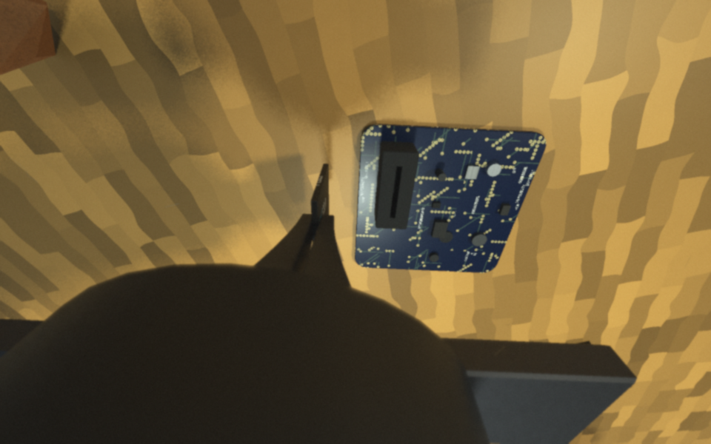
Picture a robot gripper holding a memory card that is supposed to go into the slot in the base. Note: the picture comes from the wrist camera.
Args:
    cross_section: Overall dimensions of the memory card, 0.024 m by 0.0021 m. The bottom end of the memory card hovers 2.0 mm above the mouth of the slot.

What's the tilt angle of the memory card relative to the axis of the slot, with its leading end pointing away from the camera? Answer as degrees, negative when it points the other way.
0.0

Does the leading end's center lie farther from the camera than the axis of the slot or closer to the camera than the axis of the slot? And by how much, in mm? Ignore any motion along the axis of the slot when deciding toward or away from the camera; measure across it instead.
closer, 2 mm

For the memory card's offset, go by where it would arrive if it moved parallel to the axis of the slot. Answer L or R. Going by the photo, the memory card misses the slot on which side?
L
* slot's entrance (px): (395,193)
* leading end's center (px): (326,191)
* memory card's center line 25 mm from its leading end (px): (318,223)
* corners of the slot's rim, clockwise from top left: (396,166), (402,166), (395,218), (389,217)
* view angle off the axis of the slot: 27.0°
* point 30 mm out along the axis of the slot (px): (405,233)
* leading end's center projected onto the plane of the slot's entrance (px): (327,189)
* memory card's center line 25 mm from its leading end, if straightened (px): (318,223)
